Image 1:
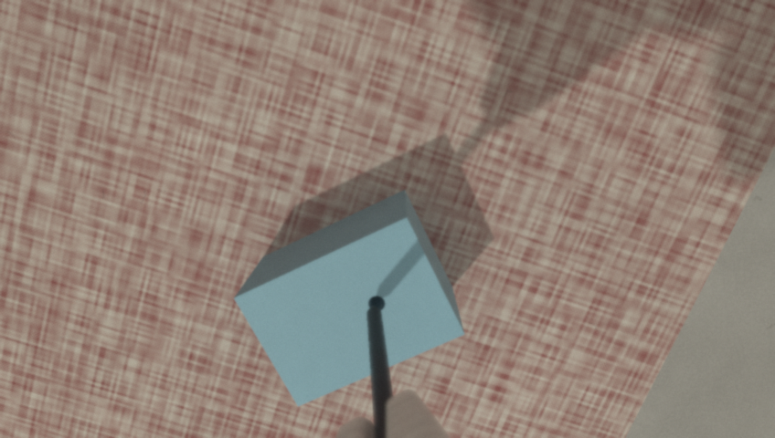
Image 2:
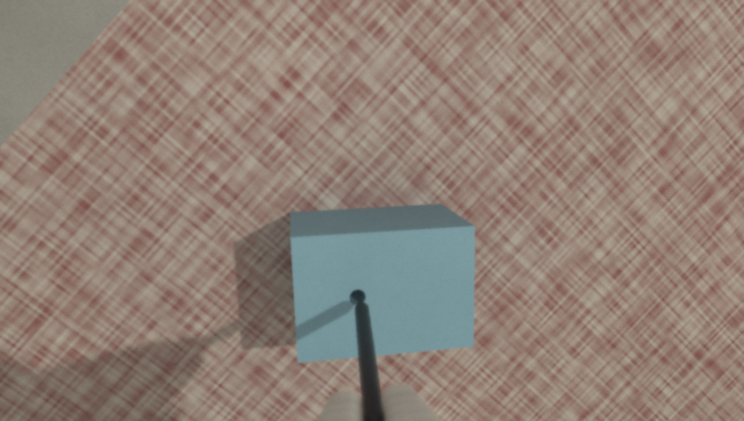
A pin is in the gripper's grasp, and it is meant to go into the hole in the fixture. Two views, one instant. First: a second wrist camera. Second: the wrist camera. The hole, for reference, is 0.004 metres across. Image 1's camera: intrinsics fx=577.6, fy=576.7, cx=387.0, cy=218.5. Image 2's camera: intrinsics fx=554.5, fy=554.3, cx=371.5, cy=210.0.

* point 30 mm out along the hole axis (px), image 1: (371, 367)
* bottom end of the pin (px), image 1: (373, 306)
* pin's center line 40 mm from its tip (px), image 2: (370, 386)
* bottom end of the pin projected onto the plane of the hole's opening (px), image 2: (360, 298)
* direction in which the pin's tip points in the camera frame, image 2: [-0.06, -0.20, 0.98]
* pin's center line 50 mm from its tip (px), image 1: (385, 425)
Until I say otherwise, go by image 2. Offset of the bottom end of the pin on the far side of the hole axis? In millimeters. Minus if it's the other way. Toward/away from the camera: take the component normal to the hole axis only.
0.6
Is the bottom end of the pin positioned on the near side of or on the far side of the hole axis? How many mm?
far side, 0.6 mm
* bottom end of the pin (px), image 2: (360, 301)
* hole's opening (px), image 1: (376, 303)
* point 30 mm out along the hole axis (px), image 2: (376, 350)
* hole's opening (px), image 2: (357, 297)
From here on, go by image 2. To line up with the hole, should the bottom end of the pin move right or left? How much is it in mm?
left, 0.4 mm
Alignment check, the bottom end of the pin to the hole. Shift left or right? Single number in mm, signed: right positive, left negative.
-0.4
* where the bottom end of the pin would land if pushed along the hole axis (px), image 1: (373, 303)
